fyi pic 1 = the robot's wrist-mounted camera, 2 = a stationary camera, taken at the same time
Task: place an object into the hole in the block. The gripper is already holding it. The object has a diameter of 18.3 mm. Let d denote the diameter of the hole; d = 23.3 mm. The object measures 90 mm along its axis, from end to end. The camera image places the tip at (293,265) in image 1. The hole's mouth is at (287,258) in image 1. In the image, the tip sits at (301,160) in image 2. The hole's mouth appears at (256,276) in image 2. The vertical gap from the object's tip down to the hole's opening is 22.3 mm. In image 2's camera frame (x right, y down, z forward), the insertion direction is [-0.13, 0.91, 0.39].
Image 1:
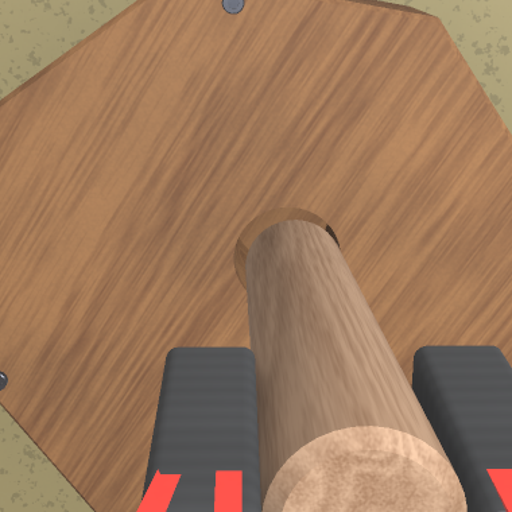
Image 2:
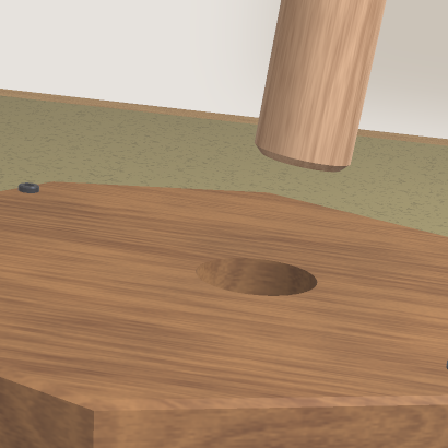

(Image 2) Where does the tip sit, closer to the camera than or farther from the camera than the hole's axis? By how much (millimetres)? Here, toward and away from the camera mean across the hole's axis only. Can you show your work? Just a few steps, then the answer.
Image 2: tip at (301,160), hole at (256,276)
Image 1: tip at (293,265), hole at (287,258)
Let g be the gap along the axis, d the offset away from image 2's camera, and s the offset to the right in image 2
s ≈ 6.3 mm
In image 2 it looks 22.2 mm out along the axis: 0.95 g + 0.3 d = 22.2
In image 1 it looks 0.9 mm across the axis (right is positive): -0.83 d + 0.55 s = 0.9
Solving: g = 22.4 mm, d = 3.1 mm
Final answer: 3.1 mm farther
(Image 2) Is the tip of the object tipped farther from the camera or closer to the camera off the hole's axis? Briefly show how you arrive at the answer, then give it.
Tip at (301,160)
20 mm back along its center line: (323,51)
If it were straight, that would be at (311,49)
The difference has a component of 0.5 px farther from the camera
At about 0.58 px/mm, that's 0.5 / 0.58 = 0.9 mm
Its rear end leans asin(0.9 / 20) = 3° that way, so its tip points closer to the camera
Final answer: Closer
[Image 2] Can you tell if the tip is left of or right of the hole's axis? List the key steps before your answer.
Tip at (301,160), hole at (256,276)
Gap along the axis ≈ 22.3 mm
Pushed straight in, it lands at (290,274)
Its miss has a component of 33.0 px right
Scale that way ≈ 5.2 px/mm
Offset = 33.0 / 5.2 = 6.3 mm
Final answer: Right
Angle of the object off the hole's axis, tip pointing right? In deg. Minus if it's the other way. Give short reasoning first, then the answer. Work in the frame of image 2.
Tip at (301,160)
20 mm back along its center line: (323,51)
If it were straight, that would be at (311,49)
The difference has a component of 11.7 px right
At about 5.56 px/mm, that's 11.7 / 5.56 = 2.1 mm
Its rear end leans asin(2.1 / 20) = 6° that way, so its tip points left
Final answer: -6
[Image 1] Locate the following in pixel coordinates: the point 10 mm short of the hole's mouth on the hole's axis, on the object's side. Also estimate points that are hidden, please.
(289,275)
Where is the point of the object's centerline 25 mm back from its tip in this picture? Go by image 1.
(304,305)
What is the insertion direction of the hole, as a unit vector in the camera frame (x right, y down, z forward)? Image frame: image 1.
[-0.01, -0.28, 0.96]
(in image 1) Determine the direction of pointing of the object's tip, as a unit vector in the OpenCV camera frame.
[-0.01, -0.17, 0.99]
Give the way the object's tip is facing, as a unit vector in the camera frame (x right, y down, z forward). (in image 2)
[-0.23, 0.91, 0.34]
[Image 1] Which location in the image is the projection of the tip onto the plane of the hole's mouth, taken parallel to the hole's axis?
(286,227)
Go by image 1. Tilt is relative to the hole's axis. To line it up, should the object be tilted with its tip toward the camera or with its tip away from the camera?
Tilt it 6° with its tip toward the camera.
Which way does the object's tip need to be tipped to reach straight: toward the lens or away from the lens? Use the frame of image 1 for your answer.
Toward the lens, by 6°.
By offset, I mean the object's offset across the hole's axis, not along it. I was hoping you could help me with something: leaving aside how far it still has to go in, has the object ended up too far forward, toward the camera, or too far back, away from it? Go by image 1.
forward
